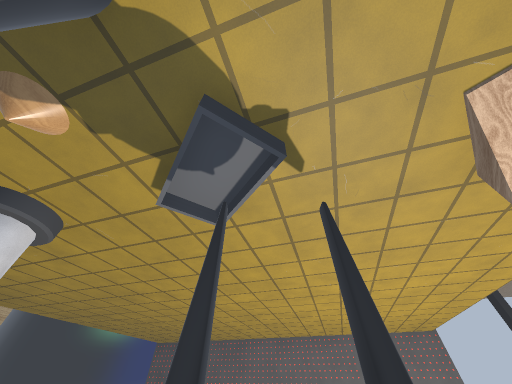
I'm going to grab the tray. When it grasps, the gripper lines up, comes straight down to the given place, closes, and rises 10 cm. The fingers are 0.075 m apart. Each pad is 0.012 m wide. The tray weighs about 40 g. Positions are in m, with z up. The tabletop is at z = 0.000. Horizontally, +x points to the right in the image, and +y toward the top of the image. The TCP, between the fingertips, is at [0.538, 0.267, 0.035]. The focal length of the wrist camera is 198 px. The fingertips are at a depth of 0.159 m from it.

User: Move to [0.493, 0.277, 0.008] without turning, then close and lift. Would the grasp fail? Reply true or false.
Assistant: true

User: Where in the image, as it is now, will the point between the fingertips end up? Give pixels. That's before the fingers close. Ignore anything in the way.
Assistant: [220, 173]

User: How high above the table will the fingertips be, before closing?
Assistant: 0.008 m
